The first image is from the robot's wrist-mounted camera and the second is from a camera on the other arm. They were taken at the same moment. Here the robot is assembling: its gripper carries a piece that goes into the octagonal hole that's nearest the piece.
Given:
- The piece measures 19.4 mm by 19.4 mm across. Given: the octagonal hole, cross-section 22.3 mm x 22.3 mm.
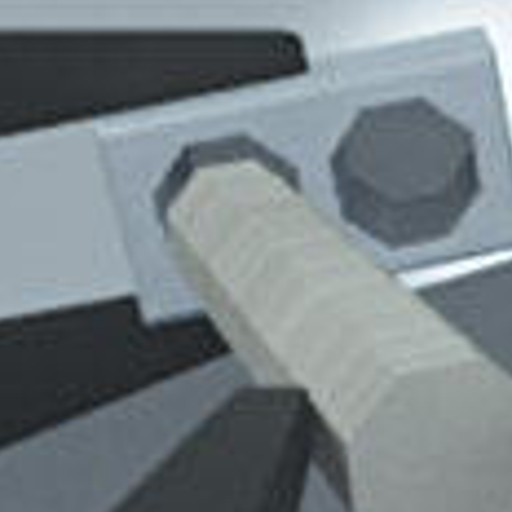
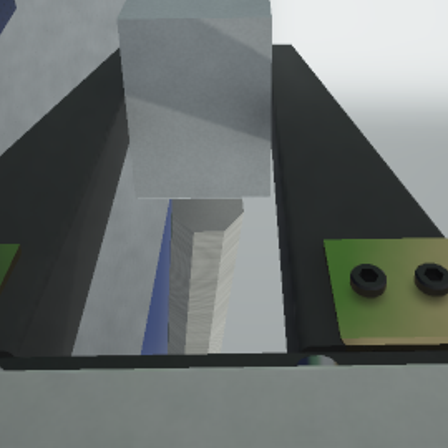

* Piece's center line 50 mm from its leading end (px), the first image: [325, 326]
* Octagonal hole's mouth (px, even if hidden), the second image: [205, 158]
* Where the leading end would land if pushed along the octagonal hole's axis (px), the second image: [205, 153]
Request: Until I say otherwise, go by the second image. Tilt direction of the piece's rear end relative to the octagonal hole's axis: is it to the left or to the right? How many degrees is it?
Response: Left, 5°
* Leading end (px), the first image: [236, 228]
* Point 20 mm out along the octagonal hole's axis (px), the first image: [218, 238]
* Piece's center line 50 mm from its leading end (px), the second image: [199, 289]
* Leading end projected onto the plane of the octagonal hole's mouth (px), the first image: [245, 209]
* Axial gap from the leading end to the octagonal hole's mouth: 15.4 mm
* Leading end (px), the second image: [207, 200]
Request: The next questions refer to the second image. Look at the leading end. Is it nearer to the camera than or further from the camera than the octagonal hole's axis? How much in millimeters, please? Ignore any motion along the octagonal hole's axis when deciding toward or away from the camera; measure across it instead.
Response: Further, 2.1 mm
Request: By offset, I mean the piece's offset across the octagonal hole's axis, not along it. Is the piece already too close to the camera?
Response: No
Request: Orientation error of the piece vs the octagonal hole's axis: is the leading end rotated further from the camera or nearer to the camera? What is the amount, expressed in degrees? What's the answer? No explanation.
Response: Nearer, 17°
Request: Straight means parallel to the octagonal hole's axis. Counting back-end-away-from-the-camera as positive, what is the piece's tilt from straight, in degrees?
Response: 17 degrees
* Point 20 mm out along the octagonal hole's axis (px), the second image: [207, 218]
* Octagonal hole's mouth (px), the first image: [232, 211]
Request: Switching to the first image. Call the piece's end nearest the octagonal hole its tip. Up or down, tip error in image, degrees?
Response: Up 3°
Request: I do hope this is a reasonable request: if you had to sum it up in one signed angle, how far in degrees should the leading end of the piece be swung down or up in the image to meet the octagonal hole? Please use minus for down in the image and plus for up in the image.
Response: -3°
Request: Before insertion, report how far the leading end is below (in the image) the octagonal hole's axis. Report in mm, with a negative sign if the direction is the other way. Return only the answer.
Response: -0.4
